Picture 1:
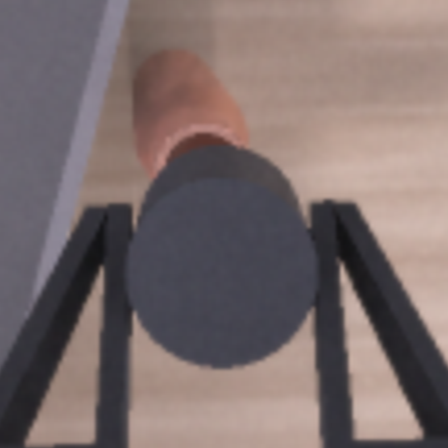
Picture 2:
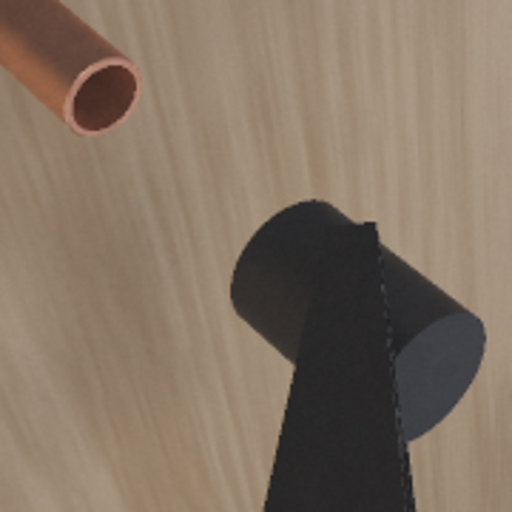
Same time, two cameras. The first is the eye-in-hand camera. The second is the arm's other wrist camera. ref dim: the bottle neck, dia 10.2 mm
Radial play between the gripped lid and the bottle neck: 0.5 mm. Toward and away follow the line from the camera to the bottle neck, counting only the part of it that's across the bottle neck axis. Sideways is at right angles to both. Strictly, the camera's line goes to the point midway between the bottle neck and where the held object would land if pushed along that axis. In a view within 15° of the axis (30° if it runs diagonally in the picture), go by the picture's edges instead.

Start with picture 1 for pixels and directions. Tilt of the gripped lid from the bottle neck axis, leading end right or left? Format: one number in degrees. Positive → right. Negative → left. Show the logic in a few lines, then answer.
Leading end at (220,226)
20 mm back along its center line: (221,272)
If it were straight, that would be at (236,271)
The difference has a component of 14.9 px left
At about 13.63 px/mm, that's 14.9 / 13.63 = 1.1 mm
Its rear end leans asin(1.1 / 20) = 3° that way, so its leading end points right
Answer: 3
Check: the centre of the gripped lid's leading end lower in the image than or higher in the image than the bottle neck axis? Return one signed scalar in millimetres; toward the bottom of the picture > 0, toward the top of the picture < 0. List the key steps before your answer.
Leading end at (220,226), bottle neck at (203,171)
Gap along the axis ≈ 32.7 mm
Pushed straight on, it lands at (202,174)
Its miss has a component of 2.8 px toward the bottom of the picture
Scale that way ≈ 9.41 px/mm
Offset = 2.8 / 9.41 = 0.3 mm
Answer: 0.3
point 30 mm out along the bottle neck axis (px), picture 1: (220,217)
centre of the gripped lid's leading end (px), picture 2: (286,261)
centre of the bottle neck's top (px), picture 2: (104,98)
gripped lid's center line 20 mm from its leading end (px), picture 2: (426,377)
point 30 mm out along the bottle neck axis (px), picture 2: (272,245)
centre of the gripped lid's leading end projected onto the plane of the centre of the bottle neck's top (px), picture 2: (102,98)
